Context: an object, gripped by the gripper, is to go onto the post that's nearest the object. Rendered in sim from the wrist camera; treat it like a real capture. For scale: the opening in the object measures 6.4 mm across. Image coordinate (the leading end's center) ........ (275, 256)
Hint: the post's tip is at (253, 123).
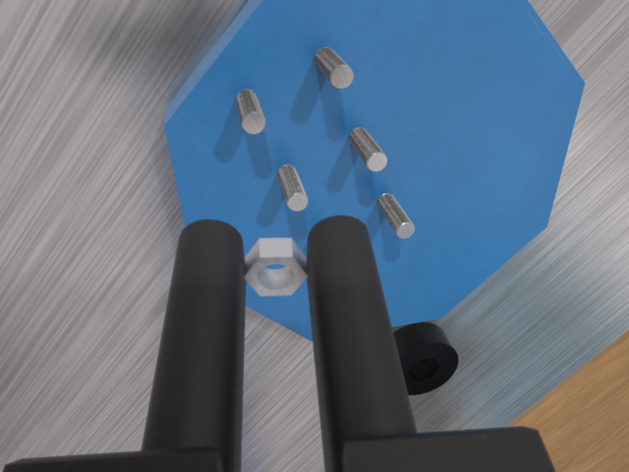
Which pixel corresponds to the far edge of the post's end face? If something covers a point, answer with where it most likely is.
(256, 134)
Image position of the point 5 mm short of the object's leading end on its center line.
(275, 276)
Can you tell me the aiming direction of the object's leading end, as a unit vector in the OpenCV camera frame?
[-0.08, -0.66, 0.74]
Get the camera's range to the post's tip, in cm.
12.9 cm
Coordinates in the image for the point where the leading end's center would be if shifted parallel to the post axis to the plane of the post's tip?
(250, 153)
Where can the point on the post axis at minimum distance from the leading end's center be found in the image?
(282, 218)
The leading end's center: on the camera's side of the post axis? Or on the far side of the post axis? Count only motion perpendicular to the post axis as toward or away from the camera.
far side
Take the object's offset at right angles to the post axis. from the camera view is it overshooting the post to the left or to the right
to the left
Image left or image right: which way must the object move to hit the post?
Image right
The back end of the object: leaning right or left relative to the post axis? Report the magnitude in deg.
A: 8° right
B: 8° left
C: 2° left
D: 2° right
B
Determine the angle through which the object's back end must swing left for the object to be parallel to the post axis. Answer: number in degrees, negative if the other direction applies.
-8
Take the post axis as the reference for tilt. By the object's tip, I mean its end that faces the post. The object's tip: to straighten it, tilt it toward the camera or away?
Away, by 7°.
